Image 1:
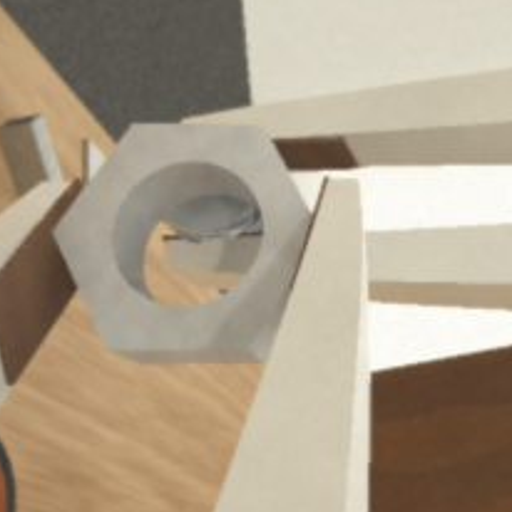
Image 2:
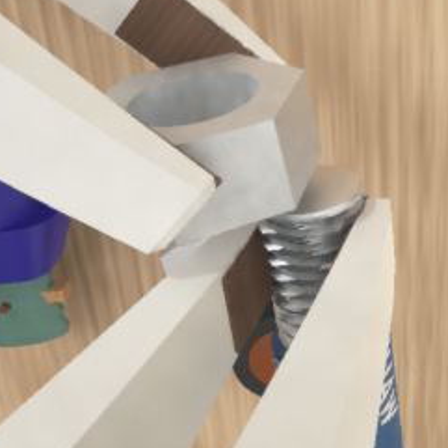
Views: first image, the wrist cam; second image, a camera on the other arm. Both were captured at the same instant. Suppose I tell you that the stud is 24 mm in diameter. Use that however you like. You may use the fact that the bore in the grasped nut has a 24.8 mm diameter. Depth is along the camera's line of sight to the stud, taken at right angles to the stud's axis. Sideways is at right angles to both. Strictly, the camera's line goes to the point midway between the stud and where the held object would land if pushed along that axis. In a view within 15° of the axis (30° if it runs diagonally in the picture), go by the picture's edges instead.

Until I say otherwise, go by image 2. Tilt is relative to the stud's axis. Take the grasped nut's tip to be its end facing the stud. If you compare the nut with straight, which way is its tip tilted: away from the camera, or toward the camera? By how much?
Away from the camera, 2.4 degrees

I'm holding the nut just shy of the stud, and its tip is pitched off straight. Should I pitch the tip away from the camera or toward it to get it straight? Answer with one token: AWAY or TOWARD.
TOWARD

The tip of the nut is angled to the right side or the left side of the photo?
It is angled to the right side.

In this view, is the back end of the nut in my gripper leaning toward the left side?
Yes

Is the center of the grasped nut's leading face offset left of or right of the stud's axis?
left

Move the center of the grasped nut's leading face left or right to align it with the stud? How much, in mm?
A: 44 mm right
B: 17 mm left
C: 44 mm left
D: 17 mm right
D
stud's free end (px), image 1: [206, 176]
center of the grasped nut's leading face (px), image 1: [211, 258]
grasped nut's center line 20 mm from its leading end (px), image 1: [188, 232]
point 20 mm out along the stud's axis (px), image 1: [177, 138]
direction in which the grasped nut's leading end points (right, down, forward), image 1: [-0.04, 0.35, 0.94]
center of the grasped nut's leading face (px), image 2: [220, 183]
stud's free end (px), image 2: [308, 188]
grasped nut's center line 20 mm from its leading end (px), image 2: [194, 98]
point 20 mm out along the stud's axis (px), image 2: [295, 103]
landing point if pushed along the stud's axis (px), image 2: [223, 196]
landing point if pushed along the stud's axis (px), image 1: [215, 263]

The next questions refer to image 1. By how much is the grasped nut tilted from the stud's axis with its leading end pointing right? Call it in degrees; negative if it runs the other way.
-3.6

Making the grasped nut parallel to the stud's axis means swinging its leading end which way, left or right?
right
